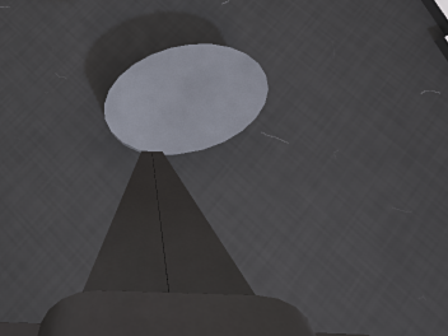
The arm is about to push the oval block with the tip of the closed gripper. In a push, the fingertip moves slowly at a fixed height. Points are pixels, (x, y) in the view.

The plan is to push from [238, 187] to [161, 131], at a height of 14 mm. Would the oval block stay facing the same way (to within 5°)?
No
